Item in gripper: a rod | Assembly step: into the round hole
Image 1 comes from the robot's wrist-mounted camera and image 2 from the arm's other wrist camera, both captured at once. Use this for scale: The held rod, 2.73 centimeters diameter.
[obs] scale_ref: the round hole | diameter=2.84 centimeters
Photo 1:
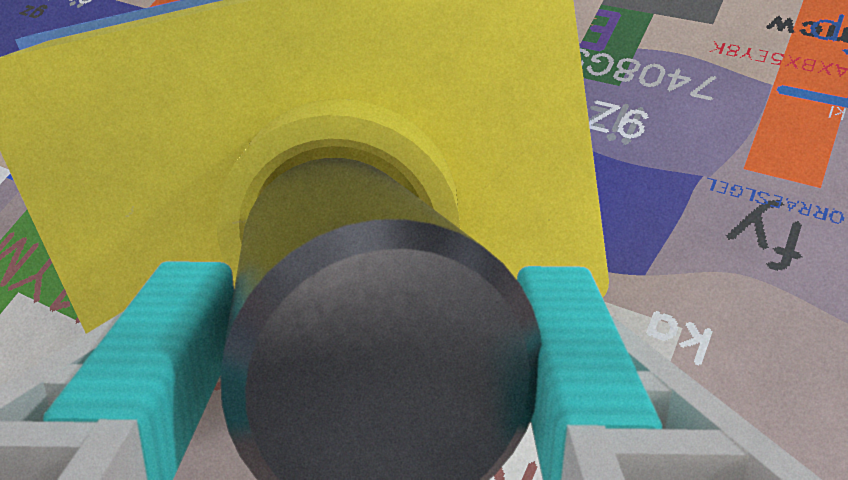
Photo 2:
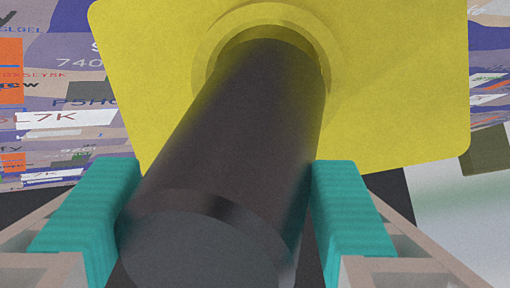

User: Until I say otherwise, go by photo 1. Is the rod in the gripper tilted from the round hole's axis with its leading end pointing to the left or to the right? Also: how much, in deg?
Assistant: Left, 8°
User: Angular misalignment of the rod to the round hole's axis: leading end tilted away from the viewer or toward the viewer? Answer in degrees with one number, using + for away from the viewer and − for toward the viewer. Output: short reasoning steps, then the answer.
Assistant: Leading end at [333, 244]
50 mm back along its center line: [381, 362]
If it were straight, that would be at [270, 469]
The difference has a component of 115.5 px toward the viewer
At about 8.99 px/mm, that's 115.5 / 8.99 = 12.8 mm
Its back end leans asin(12.8 / 50) = 15° that way, so its leading end points away from the viewer
Final answer: 15
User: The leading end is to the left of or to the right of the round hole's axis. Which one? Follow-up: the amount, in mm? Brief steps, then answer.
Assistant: Leading end at [333, 244], round hole at [338, 234]
Gap along the axis ≈ 4.5 mm
Pushed straight in, it lands at [336, 233]
Its miss has a component of 2.0 px to the left
Scale that way ≈ 6.29 px/mm
Offset = 2.0 / 6.29 = 0.3 mm
Final answer: Left, 0.3 mm
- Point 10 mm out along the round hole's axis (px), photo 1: [331, 261]
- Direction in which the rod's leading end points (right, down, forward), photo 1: [-0.20, -0.20, 0.96]
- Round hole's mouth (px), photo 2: [268, 82]
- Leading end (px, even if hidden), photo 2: [269, 88]
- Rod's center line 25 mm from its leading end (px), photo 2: [246, 147]
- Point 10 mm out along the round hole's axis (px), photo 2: [269, 94]
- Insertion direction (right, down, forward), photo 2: [0.00, -0.39, 0.92]
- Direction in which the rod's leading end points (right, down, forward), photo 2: [0.21, -0.56, 0.80]
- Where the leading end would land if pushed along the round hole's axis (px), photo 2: [269, 83]
